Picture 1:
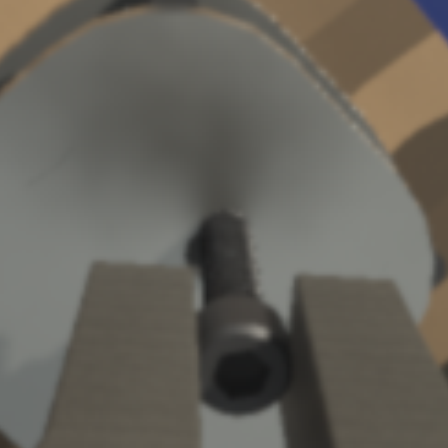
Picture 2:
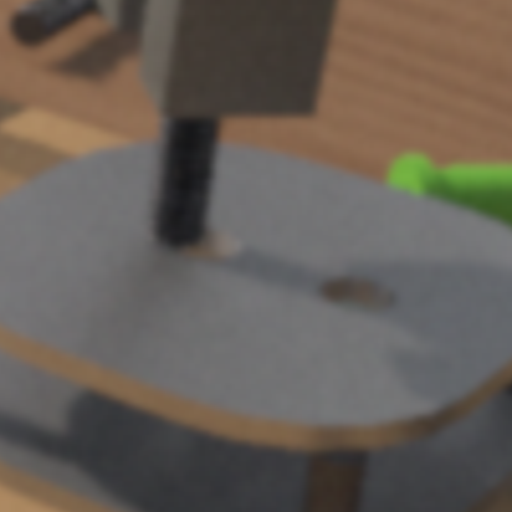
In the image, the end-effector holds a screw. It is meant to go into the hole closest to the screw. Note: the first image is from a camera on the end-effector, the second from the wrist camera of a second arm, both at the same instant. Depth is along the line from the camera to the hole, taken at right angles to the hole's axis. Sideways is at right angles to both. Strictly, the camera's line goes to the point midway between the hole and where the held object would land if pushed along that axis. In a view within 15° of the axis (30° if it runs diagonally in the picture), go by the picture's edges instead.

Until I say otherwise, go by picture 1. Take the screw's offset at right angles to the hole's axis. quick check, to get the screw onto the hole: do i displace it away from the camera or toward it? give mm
away from the camera, 2.4 mm
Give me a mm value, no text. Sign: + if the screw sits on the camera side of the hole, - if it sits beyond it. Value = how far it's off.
2.4
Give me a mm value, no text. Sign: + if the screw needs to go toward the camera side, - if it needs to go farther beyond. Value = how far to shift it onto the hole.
-2.4
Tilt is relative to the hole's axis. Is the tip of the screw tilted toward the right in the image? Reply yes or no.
yes
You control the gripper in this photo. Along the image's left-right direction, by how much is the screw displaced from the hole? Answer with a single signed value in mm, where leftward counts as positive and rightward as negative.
-1.4 mm
